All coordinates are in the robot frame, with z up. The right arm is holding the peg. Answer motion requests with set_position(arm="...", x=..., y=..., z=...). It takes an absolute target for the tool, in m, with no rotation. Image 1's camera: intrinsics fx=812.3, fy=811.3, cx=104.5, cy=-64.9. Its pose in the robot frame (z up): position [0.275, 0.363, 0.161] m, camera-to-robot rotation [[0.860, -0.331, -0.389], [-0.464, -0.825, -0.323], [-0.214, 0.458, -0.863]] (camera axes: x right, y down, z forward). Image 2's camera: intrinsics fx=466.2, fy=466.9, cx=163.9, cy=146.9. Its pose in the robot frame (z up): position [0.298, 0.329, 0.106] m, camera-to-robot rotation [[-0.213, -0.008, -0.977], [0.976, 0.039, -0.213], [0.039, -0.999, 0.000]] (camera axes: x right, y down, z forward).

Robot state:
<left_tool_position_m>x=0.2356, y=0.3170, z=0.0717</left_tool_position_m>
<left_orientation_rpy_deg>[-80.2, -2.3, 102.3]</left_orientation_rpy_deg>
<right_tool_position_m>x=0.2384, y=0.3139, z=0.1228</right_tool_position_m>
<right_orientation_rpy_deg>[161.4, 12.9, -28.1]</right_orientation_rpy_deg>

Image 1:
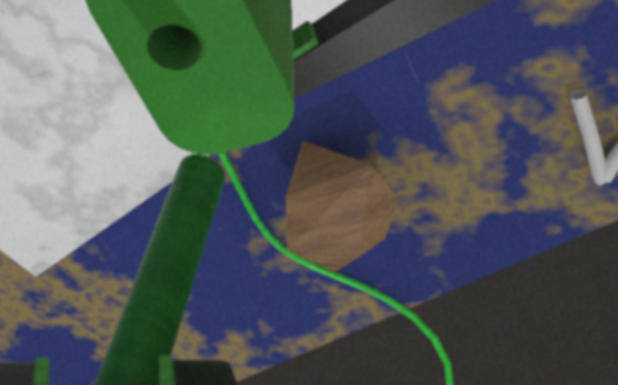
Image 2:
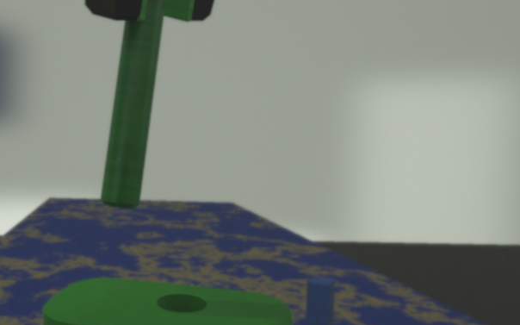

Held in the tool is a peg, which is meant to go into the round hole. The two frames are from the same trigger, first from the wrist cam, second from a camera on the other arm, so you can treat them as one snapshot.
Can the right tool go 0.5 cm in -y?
set_position(arm="right", x=0.2384, y=0.3089, z=0.1228)
